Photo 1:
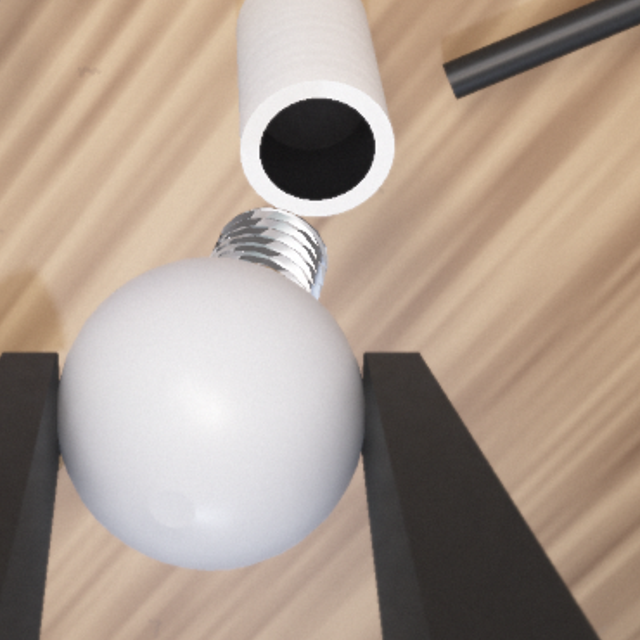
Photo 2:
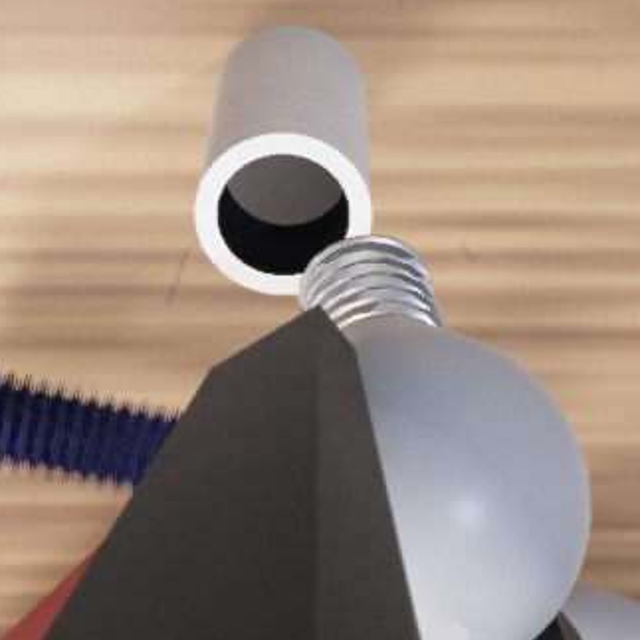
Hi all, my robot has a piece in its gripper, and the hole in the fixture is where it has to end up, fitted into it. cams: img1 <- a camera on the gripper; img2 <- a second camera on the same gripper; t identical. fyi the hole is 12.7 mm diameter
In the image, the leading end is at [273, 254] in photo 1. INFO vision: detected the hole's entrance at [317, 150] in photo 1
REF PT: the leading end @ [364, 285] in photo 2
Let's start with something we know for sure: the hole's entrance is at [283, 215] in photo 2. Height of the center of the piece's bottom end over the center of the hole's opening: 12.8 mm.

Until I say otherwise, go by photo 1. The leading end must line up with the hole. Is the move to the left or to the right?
right
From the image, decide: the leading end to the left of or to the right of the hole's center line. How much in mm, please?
left, 5.7 mm
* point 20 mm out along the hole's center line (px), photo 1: [329, 245]
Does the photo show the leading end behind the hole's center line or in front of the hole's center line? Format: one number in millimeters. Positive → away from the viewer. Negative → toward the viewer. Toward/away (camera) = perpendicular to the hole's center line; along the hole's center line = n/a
4.9
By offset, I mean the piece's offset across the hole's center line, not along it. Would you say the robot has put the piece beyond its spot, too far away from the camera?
Yes
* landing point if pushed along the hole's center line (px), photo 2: [361, 226]
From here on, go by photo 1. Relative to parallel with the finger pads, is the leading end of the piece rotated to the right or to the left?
right
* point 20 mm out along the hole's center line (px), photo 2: [277, 311]
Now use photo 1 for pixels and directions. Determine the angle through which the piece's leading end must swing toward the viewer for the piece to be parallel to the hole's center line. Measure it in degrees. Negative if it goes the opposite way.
2
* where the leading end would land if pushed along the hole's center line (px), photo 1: [269, 193]
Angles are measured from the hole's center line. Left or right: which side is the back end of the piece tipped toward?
Left
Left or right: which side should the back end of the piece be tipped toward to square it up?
Right
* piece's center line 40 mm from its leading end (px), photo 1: [175, 500]
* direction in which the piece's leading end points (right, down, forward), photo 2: [-0.15, -0.60, 0.79]
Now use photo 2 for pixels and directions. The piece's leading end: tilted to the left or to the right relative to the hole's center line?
left
